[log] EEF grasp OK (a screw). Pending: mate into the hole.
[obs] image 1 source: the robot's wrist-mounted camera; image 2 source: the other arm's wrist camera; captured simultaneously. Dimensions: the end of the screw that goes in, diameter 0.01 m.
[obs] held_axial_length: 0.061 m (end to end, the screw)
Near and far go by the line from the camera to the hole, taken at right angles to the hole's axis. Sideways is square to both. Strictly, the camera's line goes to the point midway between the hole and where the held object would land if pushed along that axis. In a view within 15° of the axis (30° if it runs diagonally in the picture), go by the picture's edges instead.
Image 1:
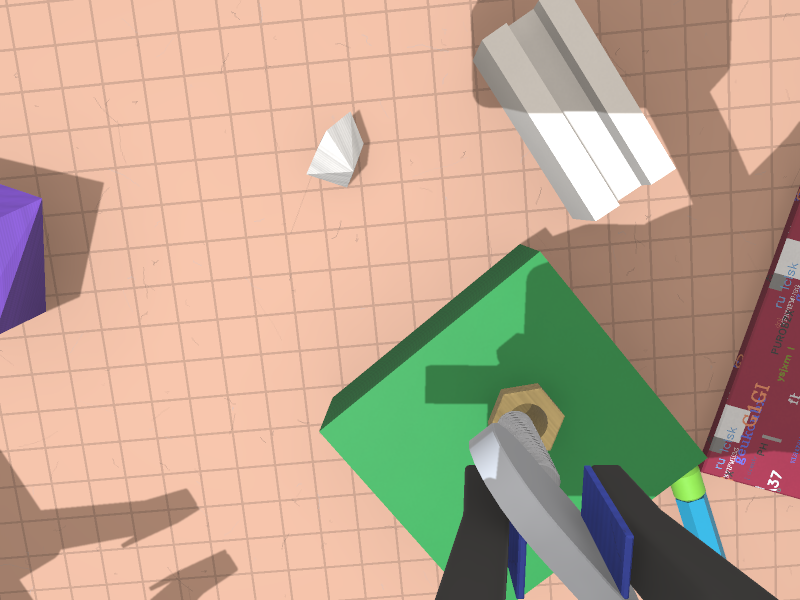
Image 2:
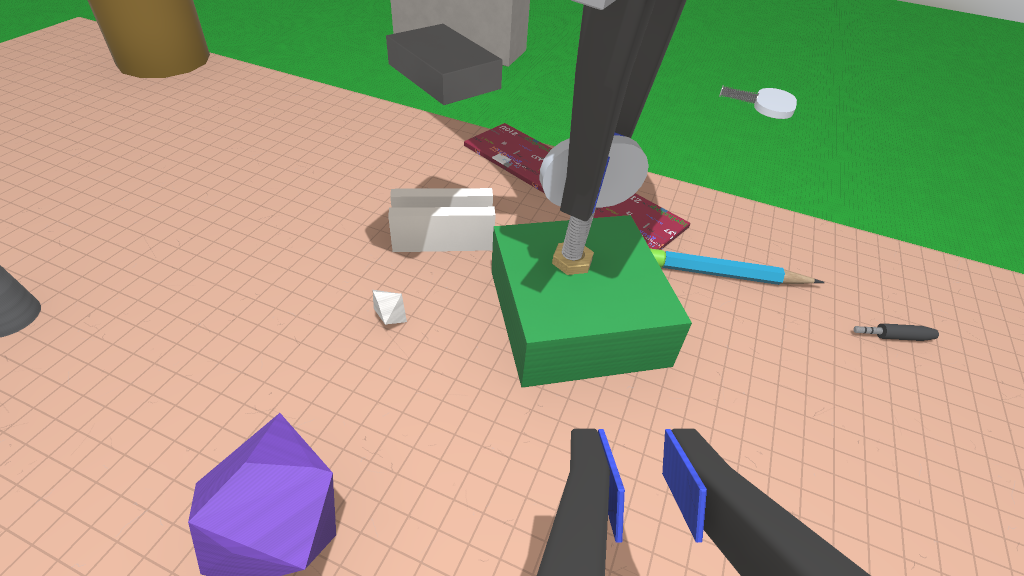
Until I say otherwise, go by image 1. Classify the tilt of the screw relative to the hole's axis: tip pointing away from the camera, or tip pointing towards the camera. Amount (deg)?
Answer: Towards, 4°
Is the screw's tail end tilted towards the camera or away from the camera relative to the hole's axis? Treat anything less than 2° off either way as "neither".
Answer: Away
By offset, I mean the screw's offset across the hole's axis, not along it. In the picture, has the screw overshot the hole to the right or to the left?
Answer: It has overshot to the left.
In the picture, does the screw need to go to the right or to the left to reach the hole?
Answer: It needs to go to the right.
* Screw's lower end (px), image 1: x=514, y=427
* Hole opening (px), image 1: x=527, y=423
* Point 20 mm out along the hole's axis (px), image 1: x=542, y=451
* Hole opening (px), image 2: x=573, y=253
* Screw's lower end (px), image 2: x=571, y=253
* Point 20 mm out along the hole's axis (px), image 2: x=579, y=220
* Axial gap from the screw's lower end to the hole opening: 3 mm
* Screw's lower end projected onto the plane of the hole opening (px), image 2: x=570, y=258
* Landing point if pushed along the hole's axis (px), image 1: x=512, y=423
